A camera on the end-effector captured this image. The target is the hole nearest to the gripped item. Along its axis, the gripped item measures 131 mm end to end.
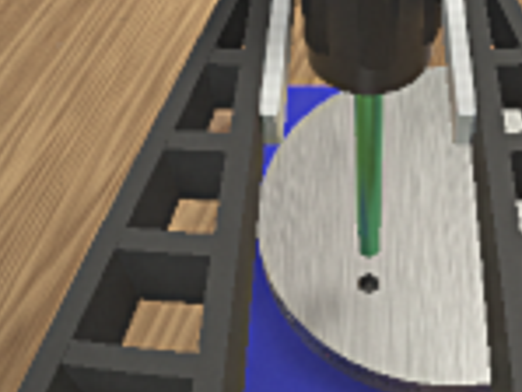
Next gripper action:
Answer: It's lined up and straight, so push it straight in.
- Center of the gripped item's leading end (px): (368, 248)
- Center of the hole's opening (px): (368, 283)
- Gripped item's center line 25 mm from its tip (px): (368, 186)
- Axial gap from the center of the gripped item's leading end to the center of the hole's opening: 0.017 m
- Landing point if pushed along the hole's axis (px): (368, 283)
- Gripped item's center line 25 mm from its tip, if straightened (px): (368, 186)
